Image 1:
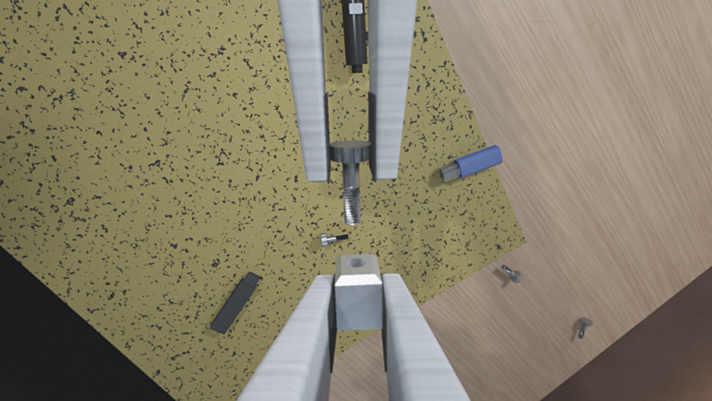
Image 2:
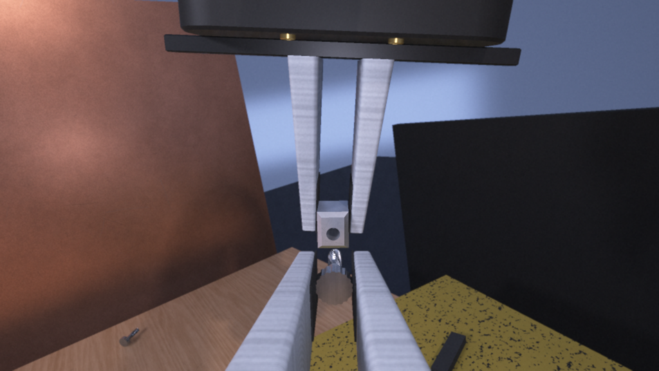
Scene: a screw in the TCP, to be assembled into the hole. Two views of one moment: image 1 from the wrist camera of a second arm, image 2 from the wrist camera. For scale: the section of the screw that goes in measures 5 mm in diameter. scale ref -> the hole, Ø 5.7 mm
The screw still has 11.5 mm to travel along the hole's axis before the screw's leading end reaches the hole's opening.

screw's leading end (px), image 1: (352, 222)
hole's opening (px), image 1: (356, 262)
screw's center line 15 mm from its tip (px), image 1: (351, 173)
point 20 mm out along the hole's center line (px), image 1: (355, 198)
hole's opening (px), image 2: (333, 234)
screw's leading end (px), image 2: (335, 254)
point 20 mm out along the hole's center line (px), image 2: (332, 256)
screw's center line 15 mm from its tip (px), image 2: (334, 274)
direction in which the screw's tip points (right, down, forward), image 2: [0.03, -0.25, 0.97]
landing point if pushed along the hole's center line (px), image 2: (335, 242)
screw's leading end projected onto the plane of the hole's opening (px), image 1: (353, 257)
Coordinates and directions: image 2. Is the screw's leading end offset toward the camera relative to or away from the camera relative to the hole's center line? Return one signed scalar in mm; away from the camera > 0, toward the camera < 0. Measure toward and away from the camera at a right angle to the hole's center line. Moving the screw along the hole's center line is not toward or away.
+3.5
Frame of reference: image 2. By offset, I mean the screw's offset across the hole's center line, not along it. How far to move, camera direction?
3.5 mm toward the camera.
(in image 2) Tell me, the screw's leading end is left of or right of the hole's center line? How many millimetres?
1.0 mm right
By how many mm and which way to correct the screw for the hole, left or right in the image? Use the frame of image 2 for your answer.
1.0 mm left
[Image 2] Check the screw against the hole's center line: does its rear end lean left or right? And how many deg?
0°
